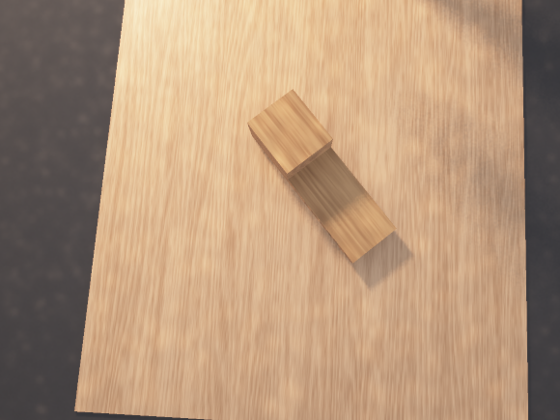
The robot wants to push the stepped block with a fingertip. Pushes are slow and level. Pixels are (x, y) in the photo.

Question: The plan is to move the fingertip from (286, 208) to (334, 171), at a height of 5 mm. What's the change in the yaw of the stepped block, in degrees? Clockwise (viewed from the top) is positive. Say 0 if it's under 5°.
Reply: -31
